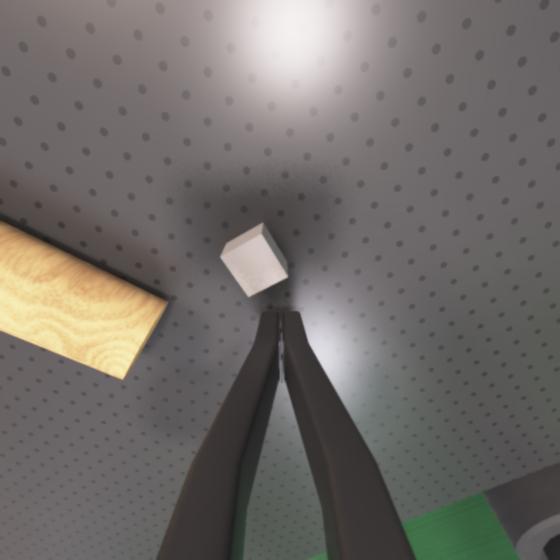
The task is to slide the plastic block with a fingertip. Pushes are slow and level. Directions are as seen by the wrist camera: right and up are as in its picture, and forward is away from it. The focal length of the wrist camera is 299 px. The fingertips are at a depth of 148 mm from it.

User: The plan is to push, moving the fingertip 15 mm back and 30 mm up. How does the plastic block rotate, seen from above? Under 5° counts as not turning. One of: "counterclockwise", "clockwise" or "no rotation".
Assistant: counterclockwise

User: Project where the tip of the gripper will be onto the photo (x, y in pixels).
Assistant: (281, 269)

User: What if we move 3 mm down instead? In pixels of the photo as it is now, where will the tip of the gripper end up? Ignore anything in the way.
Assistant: (281, 337)

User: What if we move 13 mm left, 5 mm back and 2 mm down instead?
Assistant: (252, 337)
